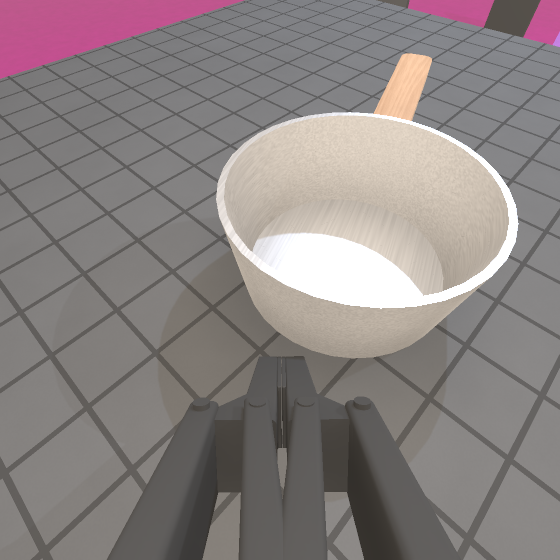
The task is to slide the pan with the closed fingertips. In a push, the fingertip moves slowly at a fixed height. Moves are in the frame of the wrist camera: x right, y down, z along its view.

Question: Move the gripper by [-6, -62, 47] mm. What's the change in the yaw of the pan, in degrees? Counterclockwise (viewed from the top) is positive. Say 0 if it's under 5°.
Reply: -28

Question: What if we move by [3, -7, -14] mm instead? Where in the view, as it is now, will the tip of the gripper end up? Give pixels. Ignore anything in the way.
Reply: [289, 373]

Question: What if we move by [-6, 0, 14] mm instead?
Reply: [267, 373]

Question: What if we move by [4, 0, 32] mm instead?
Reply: [290, 362]

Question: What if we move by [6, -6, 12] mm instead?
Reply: [295, 360]
